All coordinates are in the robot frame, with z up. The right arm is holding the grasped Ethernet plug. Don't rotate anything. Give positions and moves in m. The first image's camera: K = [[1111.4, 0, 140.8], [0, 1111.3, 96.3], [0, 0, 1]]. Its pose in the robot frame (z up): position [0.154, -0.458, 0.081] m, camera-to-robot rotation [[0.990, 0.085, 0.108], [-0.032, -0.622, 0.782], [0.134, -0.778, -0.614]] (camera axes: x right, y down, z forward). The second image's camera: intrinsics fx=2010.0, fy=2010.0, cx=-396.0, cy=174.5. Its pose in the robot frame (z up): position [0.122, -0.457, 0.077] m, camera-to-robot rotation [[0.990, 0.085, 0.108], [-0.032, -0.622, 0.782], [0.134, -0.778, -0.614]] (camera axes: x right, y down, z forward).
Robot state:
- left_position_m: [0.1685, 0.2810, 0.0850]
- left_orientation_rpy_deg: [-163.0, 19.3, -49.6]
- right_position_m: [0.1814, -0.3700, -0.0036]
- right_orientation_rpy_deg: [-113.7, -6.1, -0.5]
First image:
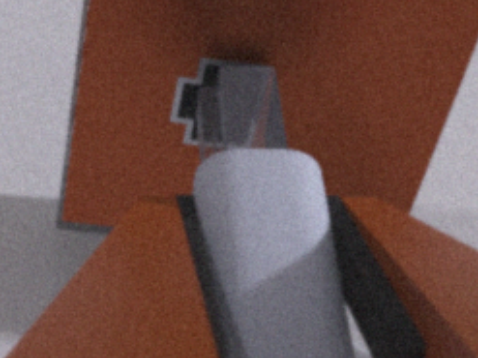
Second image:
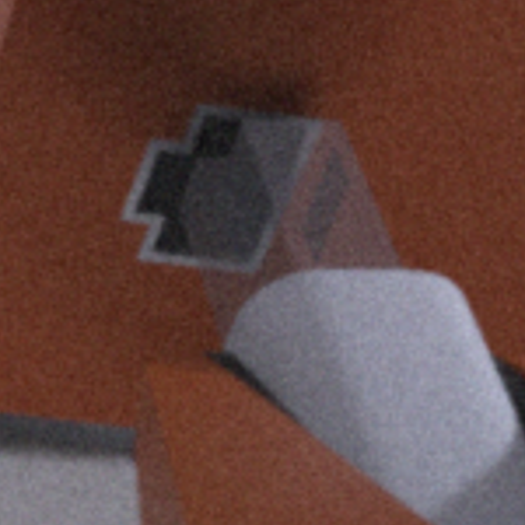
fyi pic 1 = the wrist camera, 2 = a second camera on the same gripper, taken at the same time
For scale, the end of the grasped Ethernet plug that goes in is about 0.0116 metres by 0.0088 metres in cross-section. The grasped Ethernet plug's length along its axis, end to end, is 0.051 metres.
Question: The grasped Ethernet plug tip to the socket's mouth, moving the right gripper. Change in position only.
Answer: [-0.0014, 0.0019, -0.0025]

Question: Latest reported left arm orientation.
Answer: [-163.0, 19.3, -49.6]
